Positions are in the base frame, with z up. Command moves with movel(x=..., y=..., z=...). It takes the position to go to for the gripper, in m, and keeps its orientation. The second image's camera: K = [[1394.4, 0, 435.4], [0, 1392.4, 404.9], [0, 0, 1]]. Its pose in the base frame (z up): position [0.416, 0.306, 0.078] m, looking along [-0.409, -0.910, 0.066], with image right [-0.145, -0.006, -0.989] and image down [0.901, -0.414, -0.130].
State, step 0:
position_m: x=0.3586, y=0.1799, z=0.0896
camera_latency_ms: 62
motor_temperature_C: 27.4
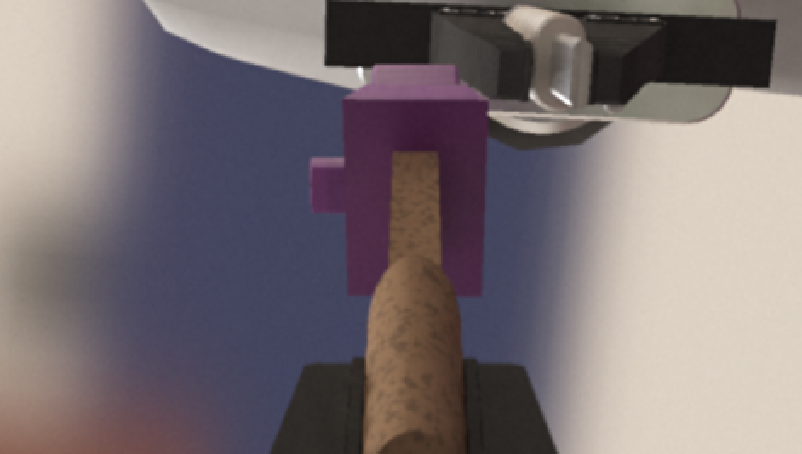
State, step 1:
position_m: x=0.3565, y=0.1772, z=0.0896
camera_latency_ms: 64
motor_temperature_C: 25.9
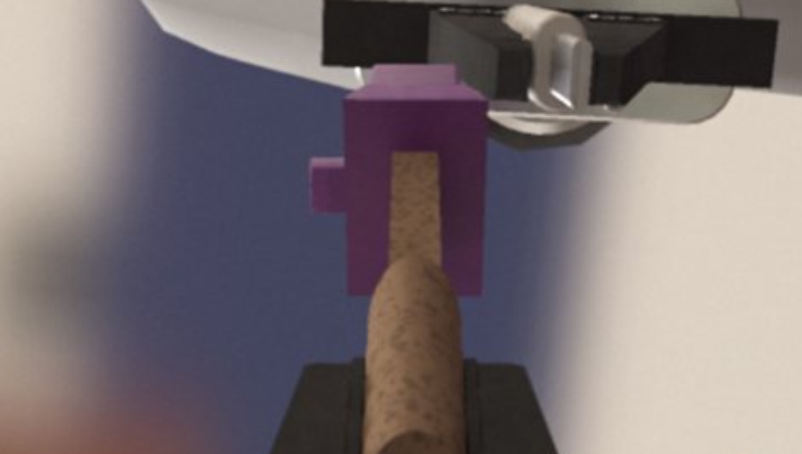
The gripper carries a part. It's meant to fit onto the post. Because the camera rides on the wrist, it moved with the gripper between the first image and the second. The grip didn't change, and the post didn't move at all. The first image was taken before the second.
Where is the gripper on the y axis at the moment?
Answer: 0.1772
